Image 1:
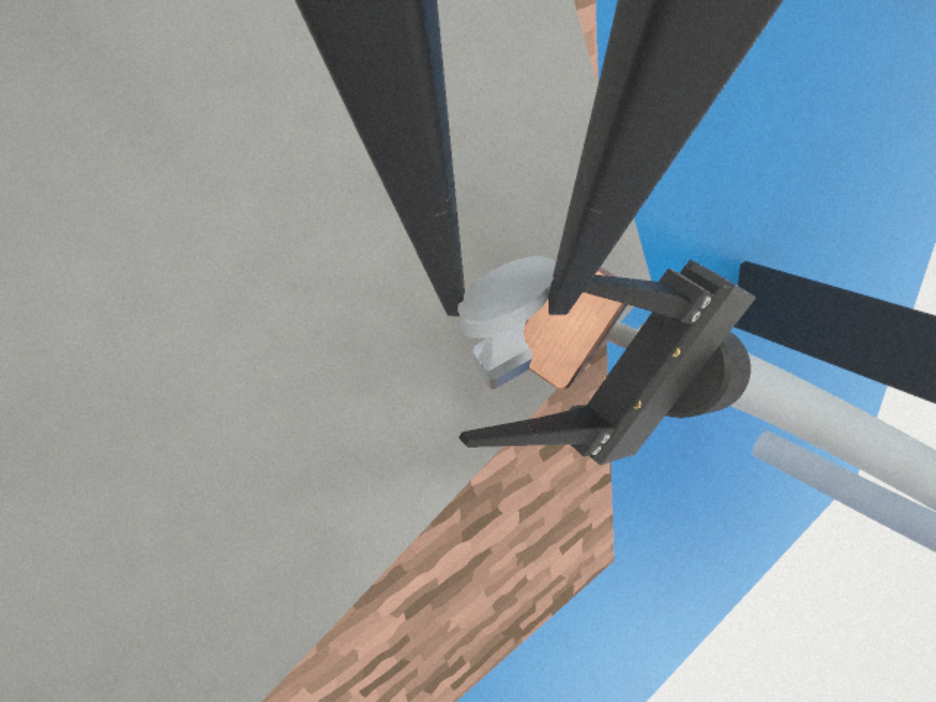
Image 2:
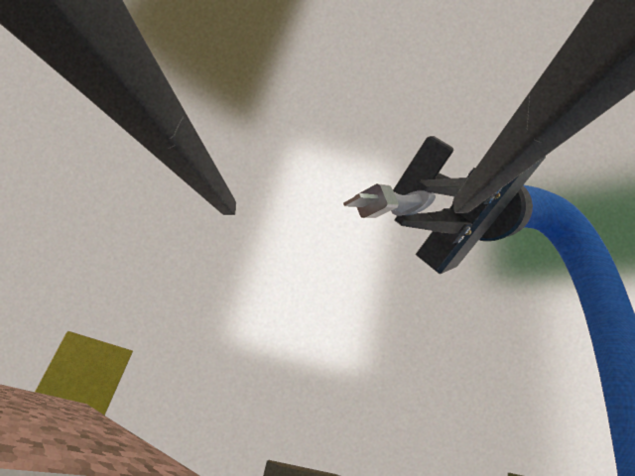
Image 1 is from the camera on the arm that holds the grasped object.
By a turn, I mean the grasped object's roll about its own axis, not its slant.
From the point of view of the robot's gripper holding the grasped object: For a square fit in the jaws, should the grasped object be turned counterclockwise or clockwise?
clockwise

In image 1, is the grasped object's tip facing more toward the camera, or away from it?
away

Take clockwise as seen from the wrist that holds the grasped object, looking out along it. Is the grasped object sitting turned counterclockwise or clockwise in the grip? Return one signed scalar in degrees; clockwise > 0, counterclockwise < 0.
-30

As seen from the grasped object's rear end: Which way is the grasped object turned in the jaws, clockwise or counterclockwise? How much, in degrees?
counterclockwise, 30°
